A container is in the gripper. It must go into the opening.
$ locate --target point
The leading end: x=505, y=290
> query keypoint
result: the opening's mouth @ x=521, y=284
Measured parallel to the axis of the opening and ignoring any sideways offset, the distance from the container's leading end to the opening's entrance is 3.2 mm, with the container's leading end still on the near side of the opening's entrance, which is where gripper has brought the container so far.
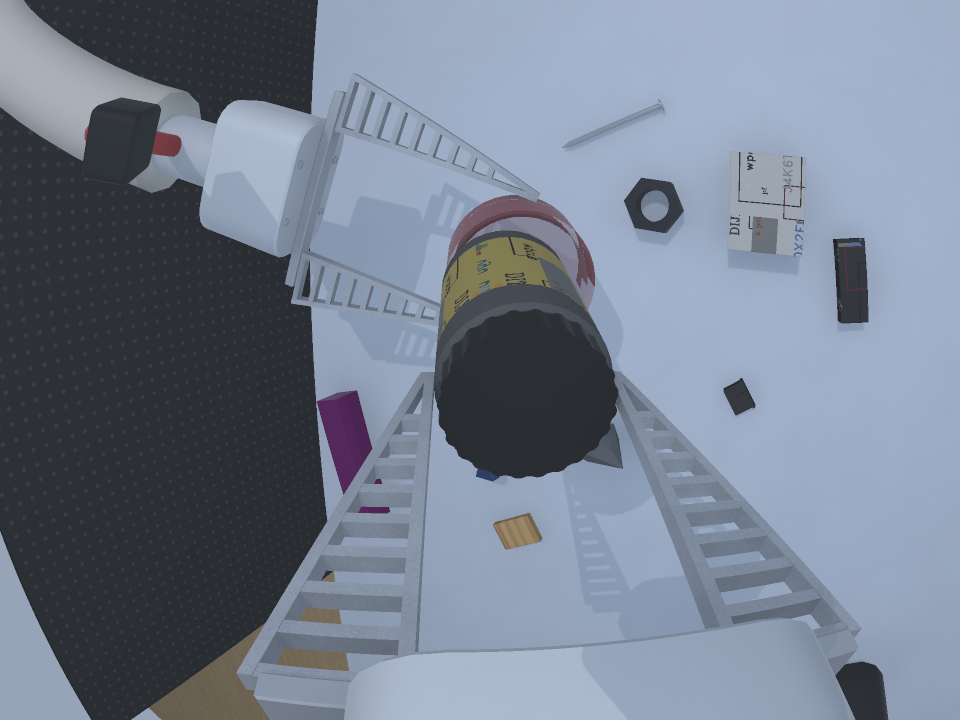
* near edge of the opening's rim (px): x=506, y=219
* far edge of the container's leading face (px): x=517, y=341
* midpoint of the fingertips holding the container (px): x=522, y=377
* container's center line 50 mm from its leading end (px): x=514, y=333
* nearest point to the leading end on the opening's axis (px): x=521, y=286
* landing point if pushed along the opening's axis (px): x=504, y=288
